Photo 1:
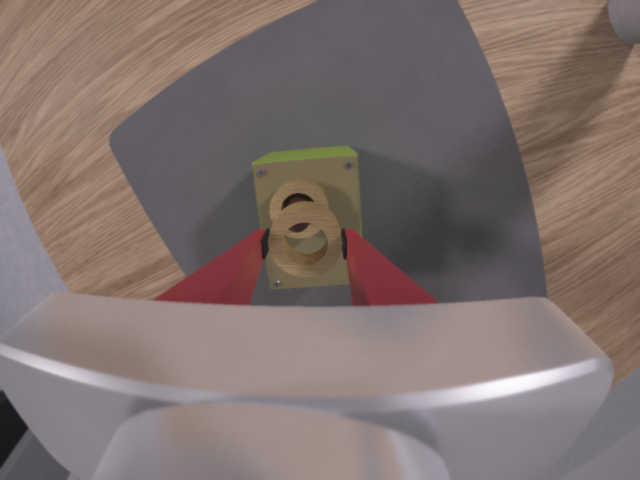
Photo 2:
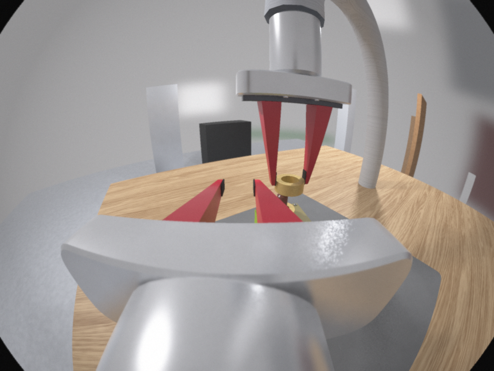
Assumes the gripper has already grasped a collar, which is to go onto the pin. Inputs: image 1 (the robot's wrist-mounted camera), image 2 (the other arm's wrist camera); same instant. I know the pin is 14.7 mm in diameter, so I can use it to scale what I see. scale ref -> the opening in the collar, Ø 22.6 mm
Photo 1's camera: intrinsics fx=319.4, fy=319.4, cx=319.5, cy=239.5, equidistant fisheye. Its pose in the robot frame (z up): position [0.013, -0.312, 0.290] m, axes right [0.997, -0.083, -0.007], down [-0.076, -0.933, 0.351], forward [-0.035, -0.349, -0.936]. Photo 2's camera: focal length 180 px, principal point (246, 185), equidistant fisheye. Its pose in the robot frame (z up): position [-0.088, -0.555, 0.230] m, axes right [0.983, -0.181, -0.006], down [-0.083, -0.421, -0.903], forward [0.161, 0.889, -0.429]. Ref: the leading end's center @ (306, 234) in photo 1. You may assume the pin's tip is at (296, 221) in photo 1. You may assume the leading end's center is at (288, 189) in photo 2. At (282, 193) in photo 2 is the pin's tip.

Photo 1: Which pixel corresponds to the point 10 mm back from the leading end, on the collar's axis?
(305, 241)
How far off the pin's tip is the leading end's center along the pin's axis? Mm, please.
8.1 mm
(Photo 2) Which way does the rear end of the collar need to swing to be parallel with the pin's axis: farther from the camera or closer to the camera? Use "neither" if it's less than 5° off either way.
neither
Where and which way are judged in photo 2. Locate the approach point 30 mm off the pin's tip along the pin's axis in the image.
(284, 172)
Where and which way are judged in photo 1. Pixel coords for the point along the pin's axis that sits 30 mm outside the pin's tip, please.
(291, 240)
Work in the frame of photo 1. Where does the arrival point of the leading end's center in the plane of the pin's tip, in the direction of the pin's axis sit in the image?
(306, 229)
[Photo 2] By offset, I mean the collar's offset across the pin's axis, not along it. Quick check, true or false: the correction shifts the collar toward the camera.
False
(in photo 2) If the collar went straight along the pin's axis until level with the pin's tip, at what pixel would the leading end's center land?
(288, 195)
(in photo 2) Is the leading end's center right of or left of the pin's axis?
Right
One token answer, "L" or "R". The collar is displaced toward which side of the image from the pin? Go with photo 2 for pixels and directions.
R
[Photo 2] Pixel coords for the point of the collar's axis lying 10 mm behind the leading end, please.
(289, 182)
